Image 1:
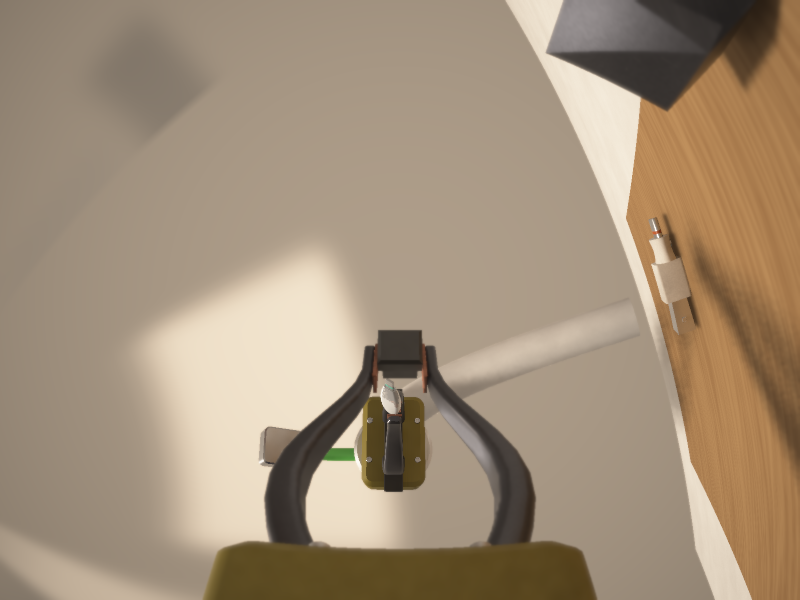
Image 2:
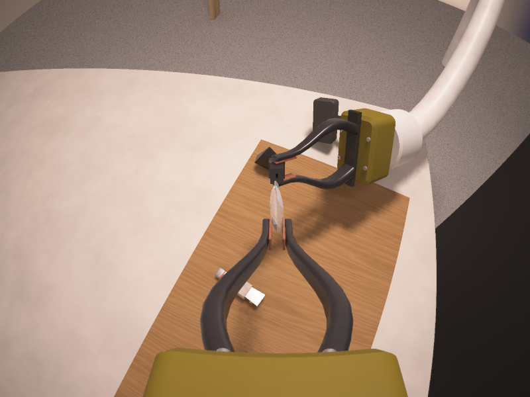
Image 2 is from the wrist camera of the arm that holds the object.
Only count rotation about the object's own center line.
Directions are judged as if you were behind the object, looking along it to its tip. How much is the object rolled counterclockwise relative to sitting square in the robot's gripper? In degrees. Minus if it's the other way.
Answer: 32
